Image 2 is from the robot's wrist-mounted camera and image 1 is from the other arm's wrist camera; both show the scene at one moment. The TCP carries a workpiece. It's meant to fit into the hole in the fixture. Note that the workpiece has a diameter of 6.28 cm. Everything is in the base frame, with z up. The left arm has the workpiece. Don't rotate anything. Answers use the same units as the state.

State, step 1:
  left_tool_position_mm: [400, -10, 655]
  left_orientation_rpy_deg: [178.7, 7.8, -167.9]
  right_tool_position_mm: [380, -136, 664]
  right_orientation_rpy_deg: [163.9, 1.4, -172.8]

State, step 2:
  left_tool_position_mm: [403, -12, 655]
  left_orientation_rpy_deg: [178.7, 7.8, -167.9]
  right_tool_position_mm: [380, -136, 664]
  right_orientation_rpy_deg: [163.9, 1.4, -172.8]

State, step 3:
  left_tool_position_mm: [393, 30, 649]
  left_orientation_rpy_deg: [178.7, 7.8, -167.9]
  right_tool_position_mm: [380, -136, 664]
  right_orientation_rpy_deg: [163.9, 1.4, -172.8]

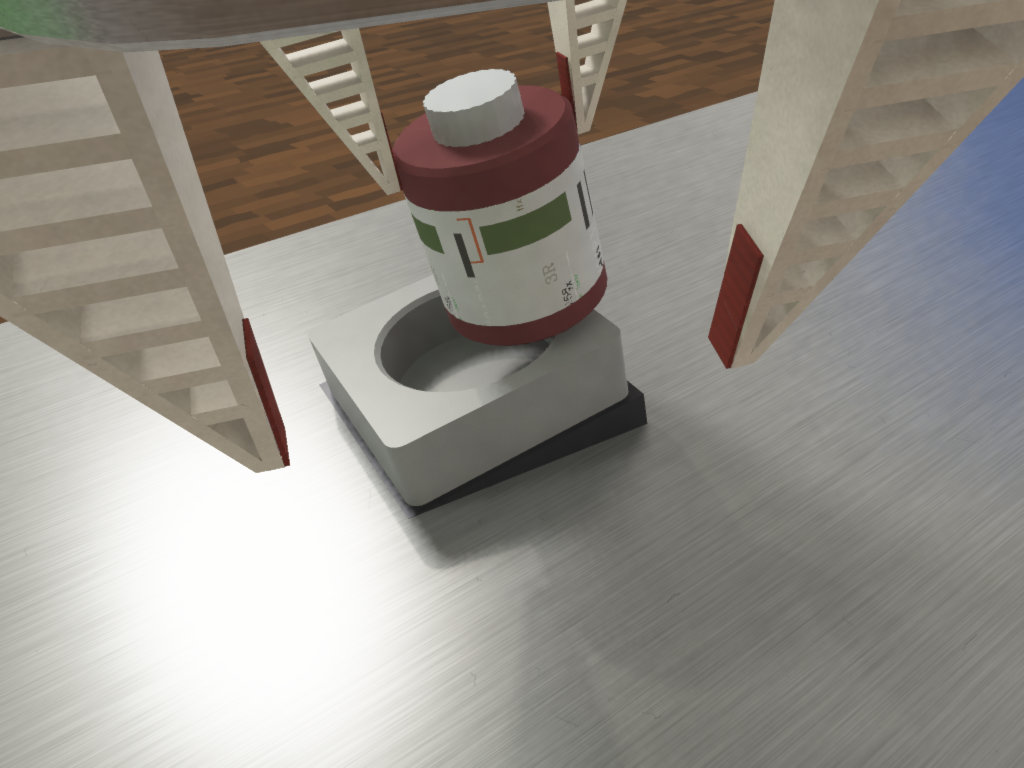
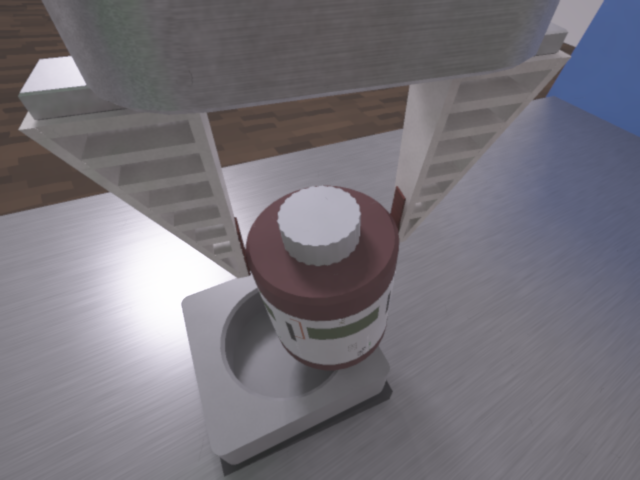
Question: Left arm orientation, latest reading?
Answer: [178.7, 7.8, -167.9]

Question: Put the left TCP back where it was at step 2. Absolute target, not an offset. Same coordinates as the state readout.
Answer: [403, -12, 655]
